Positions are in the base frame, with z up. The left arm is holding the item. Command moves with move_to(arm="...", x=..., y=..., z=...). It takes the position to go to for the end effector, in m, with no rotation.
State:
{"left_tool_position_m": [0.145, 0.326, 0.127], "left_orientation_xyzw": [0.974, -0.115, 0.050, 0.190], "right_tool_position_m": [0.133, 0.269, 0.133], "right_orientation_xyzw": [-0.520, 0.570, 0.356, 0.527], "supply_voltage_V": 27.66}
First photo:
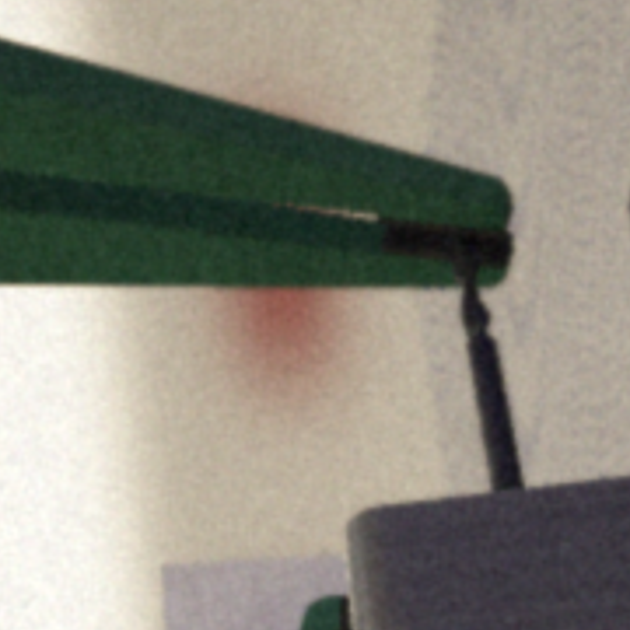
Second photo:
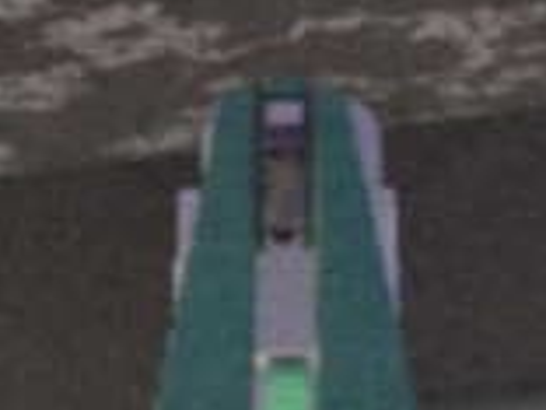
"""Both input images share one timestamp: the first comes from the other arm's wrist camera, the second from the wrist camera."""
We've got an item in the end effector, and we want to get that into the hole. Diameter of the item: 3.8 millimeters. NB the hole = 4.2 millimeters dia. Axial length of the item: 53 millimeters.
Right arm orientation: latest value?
[-0.520, 0.570, 0.356, 0.527]
